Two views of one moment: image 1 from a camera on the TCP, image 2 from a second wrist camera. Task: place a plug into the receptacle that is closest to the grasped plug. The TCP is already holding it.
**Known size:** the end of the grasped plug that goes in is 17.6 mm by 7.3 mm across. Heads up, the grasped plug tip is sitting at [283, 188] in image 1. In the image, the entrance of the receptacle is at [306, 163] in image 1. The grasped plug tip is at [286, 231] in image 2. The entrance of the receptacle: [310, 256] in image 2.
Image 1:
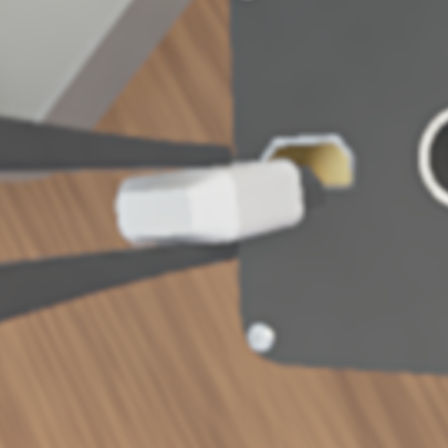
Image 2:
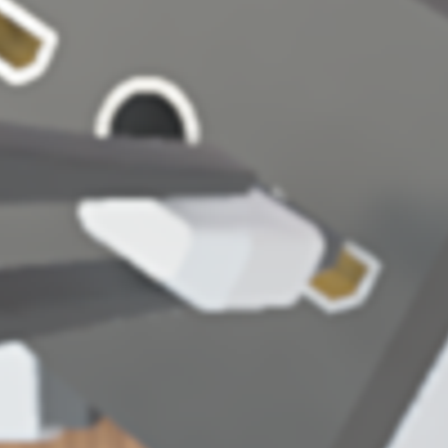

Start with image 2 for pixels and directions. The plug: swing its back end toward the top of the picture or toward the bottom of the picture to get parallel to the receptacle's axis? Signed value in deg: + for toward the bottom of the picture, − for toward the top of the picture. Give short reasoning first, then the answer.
Tip at [286, 231]
30 mm back along its center line: [173, 227]
If it were straight, that would be at [162, 242]
The difference has a component of 13.7 px toward the top of the picture
At about 8.3 px/mm, that's 13.7 / 8.3 = 1.7 mm
Its back end leans asin(1.7 / 30) = 3° that way, so its tip points toward the bottom of the picture
Final answer: +3

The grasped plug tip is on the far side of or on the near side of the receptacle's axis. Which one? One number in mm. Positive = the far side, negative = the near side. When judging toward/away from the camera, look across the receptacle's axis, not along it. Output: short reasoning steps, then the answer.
Image 2: tip at [286, 231], receptacle at [310, 256]
Image 1: tip at [283, 188], receptacle at [306, 163]
Let g be the gap along the axis, d the offset away from image 2's camera, and s the offset downward in image 2
s ≈ -3.8 mm
In image 2 it looks 2.8 mm out along the axis: 0.49 g + 0.87 d + 0.01 s = 2.8
In image 1 it looks 4.4 mm out along the axis: 0.51 g - 0.67 d + 0.54 s = 4.4
Solving: g = 9.7 mm, d = -2.2 mm
Final answer: -2.2

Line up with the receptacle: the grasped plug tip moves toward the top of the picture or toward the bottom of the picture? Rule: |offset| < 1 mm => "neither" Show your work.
Tip at [286, 231], receptacle at [310, 256]
Gap along the axis ≈ 9.8 mm
Pushed straight in, it lands at [321, 227]
Its miss has a component of 26.9 px toward the top of the picture
Scale that way ≈ 7.05 px/mm
Offset = 26.9 / 7.05 = 3.8 mm
Final answer: down

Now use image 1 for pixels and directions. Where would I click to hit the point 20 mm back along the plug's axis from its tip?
[220, 200]

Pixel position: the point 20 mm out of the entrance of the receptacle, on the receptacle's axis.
[249, 164]

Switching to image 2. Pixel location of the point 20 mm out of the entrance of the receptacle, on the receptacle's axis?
[236, 265]

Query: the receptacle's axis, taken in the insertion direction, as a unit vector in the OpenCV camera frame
[0.51, -0.04, 0.86]

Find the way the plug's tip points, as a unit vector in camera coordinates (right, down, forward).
[0.46, 0.02, 0.89]

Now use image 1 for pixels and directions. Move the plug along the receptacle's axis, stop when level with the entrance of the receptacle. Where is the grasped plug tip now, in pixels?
[310, 186]
